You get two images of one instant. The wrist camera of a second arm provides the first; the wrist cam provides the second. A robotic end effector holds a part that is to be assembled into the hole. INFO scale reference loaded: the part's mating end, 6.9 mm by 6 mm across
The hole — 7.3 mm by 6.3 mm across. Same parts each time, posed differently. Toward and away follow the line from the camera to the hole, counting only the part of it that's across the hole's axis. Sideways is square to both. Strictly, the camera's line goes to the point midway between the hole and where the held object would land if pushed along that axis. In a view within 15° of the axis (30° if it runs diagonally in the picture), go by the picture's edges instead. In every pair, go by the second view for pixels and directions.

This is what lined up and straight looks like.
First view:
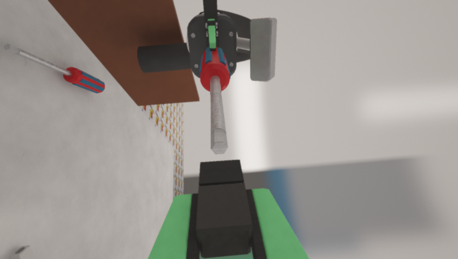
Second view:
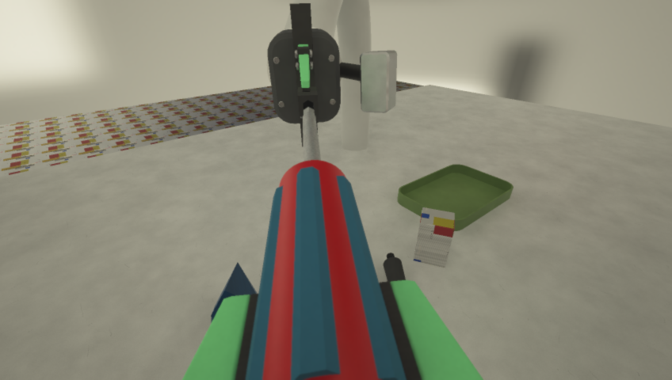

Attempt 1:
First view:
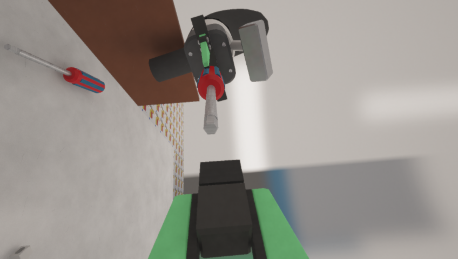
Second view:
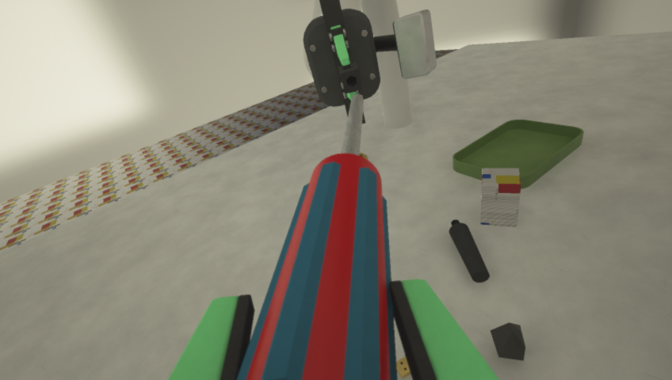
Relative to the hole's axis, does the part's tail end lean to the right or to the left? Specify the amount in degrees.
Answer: 8 deg left
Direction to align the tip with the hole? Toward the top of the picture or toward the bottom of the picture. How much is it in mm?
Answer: 3.2 mm up
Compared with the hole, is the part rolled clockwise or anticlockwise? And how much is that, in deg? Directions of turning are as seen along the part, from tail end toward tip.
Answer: 0 deg
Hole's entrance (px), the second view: (351, 81)
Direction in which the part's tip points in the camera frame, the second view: [0.10, -0.56, 0.82]
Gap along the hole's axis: 29.6 mm

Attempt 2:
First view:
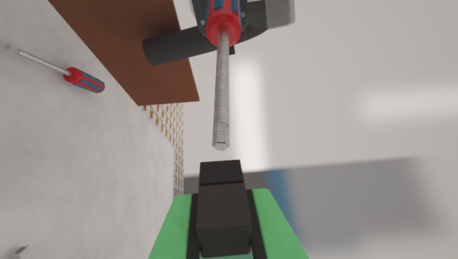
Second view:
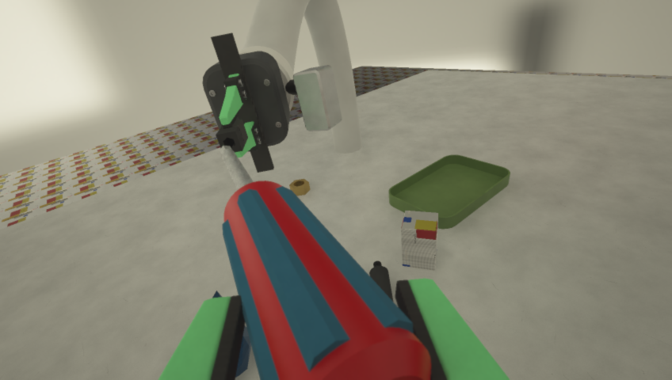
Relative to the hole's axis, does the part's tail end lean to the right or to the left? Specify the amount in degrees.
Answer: 12 deg right
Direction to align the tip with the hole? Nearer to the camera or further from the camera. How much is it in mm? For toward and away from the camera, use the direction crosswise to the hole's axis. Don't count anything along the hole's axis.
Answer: 1.2 mm further
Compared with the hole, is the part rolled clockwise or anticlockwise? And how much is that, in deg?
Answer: 6 deg anticlockwise
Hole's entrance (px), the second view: (229, 143)
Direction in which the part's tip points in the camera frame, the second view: [-0.43, -0.34, 0.84]
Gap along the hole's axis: 13.6 mm

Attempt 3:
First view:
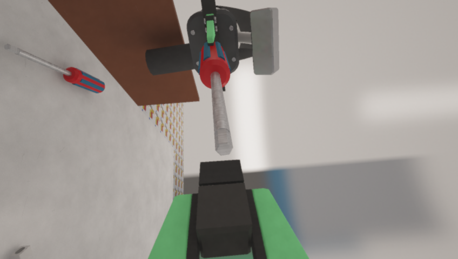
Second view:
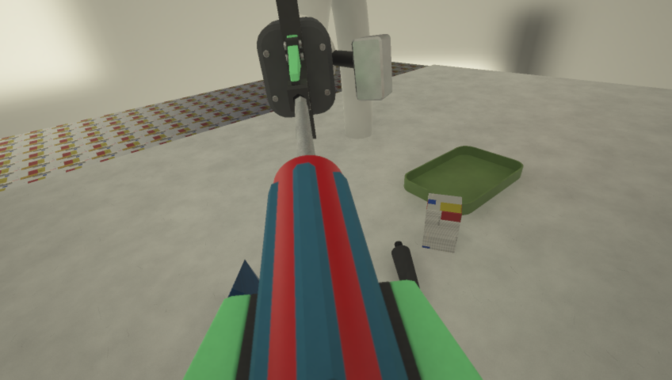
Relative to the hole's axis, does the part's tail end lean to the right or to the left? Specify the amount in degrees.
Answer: 2 deg right
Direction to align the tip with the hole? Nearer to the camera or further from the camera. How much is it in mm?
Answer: 2.0 mm further
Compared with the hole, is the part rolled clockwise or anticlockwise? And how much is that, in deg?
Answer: 5 deg clockwise
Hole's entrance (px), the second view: (298, 99)
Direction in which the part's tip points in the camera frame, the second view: [-0.13, -0.55, 0.83]
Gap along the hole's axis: 11.5 mm
